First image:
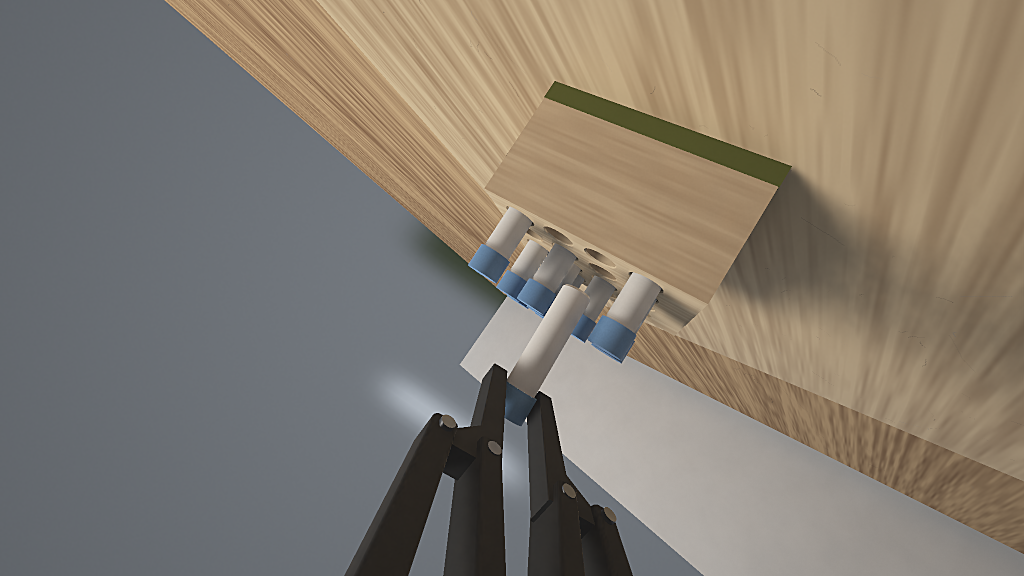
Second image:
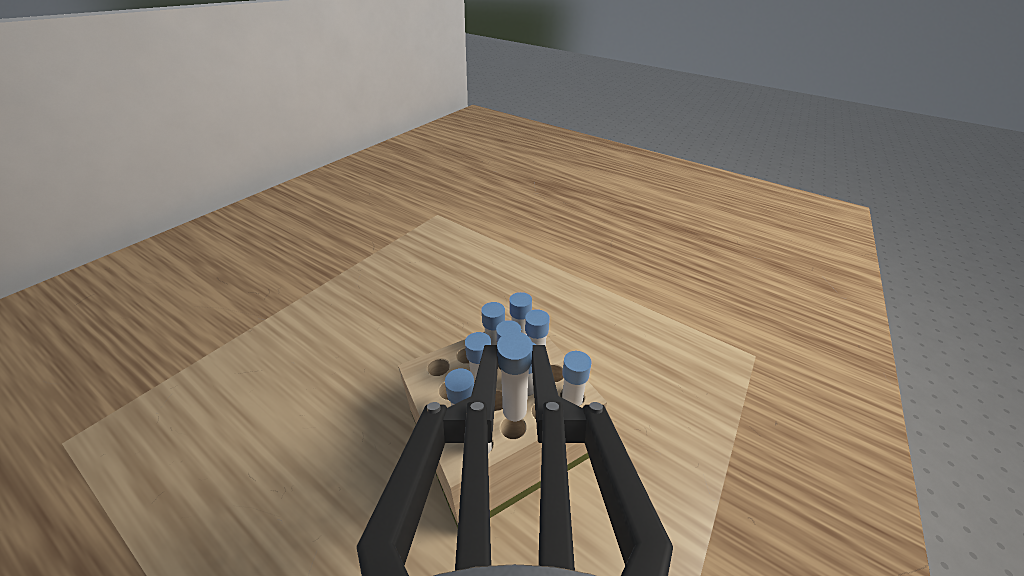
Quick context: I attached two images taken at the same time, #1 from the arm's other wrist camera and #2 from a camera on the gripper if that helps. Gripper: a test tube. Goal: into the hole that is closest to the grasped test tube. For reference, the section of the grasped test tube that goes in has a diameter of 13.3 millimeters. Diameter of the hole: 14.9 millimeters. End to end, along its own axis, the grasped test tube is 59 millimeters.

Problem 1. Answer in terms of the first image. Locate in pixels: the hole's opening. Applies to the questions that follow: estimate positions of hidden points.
[600, 258]
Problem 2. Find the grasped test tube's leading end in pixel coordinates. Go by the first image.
[577, 291]
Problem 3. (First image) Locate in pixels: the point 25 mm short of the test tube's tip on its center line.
[547, 341]
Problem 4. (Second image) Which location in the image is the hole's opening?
[513, 426]
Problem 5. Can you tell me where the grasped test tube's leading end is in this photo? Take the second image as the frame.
[514, 411]
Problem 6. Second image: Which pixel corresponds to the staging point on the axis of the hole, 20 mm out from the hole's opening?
[512, 406]
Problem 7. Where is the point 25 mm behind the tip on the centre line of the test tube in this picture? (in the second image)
[514, 386]
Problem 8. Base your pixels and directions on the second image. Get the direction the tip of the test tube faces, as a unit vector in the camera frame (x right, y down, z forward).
[0.00, 0.73, 0.68]
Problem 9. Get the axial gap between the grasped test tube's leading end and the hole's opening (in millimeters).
17.9
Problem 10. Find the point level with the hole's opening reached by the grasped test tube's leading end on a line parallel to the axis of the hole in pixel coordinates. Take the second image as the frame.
[514, 429]
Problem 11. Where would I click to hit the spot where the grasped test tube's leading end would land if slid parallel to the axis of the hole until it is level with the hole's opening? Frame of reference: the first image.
[599, 256]
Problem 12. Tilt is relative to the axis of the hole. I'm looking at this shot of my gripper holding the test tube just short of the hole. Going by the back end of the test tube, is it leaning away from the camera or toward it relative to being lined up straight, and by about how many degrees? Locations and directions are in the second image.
Toward the camera, 6°
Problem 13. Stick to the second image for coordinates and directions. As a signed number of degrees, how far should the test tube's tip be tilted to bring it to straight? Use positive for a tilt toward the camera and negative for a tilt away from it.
+6°
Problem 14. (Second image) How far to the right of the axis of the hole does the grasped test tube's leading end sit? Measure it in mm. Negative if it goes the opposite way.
1.1
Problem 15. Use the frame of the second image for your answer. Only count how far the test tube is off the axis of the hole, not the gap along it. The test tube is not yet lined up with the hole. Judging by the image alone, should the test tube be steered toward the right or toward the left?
Toward the left
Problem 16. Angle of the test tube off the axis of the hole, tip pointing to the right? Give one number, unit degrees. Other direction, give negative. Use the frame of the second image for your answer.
0
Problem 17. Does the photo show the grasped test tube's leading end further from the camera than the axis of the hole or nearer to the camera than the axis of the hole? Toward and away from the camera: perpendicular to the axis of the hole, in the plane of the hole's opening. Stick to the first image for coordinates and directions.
nearer
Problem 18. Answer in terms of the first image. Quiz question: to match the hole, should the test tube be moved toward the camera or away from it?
Away from it
